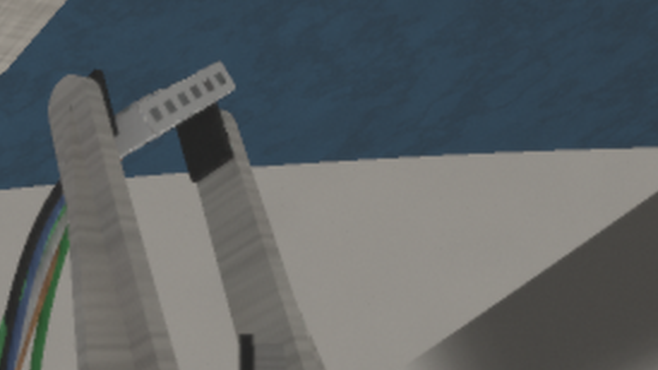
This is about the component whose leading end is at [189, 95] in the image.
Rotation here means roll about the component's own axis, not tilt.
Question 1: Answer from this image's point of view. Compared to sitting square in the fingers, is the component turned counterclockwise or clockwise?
Counterclockwise
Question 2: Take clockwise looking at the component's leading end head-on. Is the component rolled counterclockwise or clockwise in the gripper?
Counterclockwise
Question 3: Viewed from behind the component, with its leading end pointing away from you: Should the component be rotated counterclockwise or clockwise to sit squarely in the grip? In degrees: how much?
30° counterclockwise
